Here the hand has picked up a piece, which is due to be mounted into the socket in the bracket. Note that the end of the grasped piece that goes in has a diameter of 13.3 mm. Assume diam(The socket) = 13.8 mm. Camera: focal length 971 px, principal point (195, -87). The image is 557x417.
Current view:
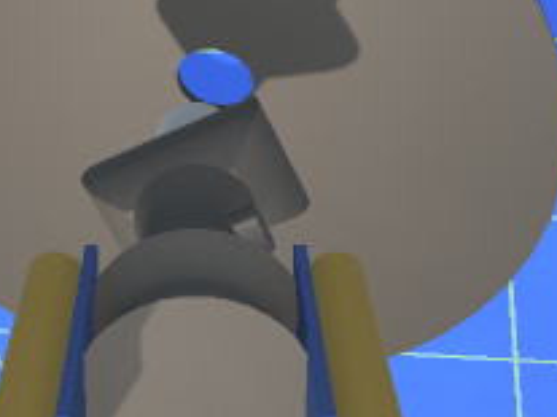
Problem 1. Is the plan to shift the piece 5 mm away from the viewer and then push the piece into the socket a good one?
Not yet. That move goes the wrong way. Tilt the piece's rear end 9 degrees to the left and 16 degrees away from the viewer, pivoting on its leading end. Shift the piece 5 mm toward the viewer. Then push it straight in.

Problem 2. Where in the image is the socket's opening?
(214, 81)

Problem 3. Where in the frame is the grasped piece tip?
(195, 135)

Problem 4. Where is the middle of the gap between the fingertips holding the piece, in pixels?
(195, 299)

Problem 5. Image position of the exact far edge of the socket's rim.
(206, 109)

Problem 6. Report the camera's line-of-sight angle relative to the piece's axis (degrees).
29 degrees

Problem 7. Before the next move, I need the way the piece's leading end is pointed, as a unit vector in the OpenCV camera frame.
[0.00, -0.28, 0.96]

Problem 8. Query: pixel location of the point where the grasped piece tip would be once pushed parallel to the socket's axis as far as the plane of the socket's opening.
(205, 101)

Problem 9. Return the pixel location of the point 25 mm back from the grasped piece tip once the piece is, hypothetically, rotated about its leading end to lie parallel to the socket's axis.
(160, 249)
